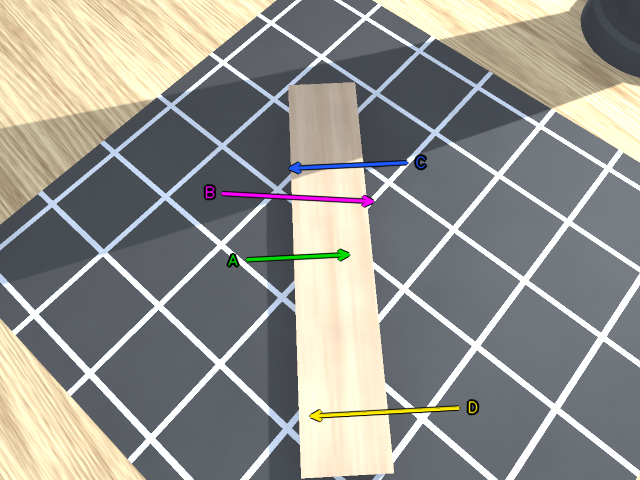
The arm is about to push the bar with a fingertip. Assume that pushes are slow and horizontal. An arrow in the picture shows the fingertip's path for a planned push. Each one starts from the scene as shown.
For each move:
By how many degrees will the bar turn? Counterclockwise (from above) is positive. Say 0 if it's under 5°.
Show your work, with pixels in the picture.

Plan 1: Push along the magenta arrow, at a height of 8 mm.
Center of mass: (332, 253)
Path: (222, 193) to (371, 201)
Looking along the push, its line passes 34 mm left of the center of mass.
Pushing on the left turns it clockwise.
Answer: -25

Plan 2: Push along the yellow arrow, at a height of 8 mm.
Center of mass: (332, 253)
Path: (458, 408) to (312, 416)
Looking along the push, its line passes 85 mm left of the center of mass.
Pushing on the left turns it clockwise.
Answer: -18
